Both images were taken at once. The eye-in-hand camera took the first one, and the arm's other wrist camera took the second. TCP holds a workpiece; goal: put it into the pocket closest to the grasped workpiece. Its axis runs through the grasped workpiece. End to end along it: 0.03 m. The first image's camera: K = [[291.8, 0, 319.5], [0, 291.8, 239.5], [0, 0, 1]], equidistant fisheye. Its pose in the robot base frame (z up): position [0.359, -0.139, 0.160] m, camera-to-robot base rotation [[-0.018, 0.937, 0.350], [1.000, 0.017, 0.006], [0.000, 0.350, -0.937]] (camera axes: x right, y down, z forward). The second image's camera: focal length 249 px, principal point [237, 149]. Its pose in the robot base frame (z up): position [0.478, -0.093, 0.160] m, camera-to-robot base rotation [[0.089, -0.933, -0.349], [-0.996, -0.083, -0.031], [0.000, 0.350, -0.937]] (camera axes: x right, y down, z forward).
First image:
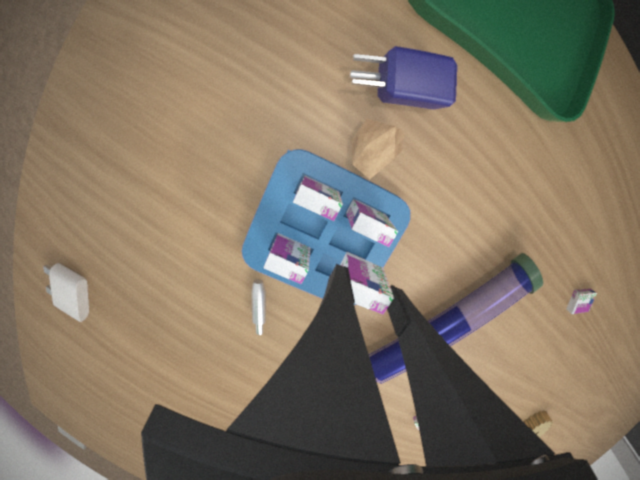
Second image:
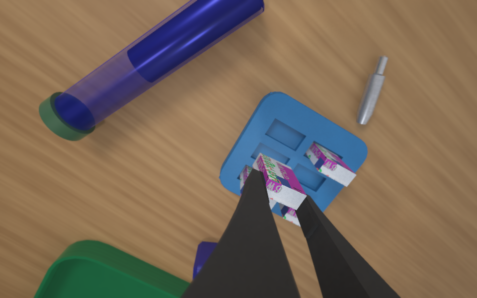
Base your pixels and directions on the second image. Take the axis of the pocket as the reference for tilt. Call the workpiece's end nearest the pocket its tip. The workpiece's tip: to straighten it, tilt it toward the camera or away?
Away, by 3°.
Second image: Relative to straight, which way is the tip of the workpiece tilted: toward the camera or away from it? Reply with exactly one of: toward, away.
toward
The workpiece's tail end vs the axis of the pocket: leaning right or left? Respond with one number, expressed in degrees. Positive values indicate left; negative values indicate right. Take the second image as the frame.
-2
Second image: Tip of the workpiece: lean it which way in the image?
Right
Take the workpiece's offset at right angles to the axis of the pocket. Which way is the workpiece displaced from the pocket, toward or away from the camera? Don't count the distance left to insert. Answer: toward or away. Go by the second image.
toward
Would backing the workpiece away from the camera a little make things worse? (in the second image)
No
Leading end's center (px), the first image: [361, 267]
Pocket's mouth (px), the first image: [352, 243]
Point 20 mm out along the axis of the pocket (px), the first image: [356, 258]
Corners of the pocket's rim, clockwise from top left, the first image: [338, 225], [375, 243], [365, 260], [328, 244]
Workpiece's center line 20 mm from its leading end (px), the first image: [364, 286]
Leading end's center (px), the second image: [271, 166]
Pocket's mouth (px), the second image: [270, 158]
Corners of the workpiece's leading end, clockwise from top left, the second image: [259, 152], [290, 167], [282, 179], [252, 165]
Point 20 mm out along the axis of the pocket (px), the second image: [274, 171]
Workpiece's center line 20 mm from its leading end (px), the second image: [278, 184]
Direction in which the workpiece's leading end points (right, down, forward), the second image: [-0.05, -0.38, 0.92]
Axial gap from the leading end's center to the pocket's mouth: 22 mm
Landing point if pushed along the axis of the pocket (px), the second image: [267, 152]
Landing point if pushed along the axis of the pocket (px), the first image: [356, 250]
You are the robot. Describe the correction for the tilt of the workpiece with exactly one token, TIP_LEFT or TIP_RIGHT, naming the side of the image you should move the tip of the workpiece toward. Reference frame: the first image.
TIP_LEFT
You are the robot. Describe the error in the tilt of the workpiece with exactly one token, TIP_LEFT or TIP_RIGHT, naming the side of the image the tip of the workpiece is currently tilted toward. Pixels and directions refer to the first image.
TIP_RIGHT
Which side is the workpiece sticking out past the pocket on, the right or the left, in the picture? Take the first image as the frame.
right
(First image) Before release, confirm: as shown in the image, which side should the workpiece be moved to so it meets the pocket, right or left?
Left
